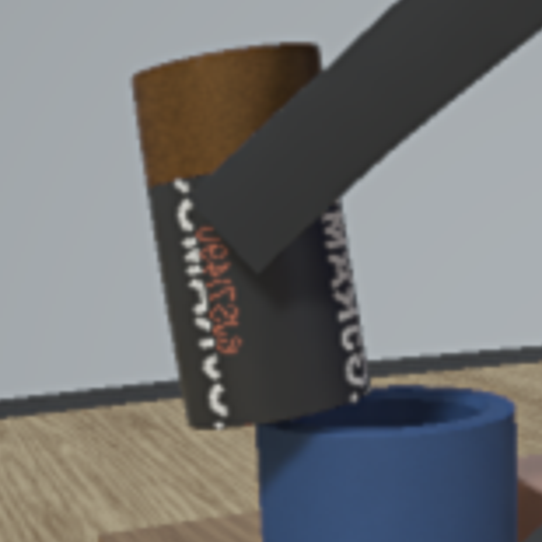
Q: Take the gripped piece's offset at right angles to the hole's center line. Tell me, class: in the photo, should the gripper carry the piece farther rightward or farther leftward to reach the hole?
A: It should carry it farther rightward.

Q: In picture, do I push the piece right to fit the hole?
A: Yes

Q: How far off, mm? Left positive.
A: 19 mm

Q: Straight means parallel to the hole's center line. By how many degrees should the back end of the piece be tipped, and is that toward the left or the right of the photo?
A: 8°, toward the right.
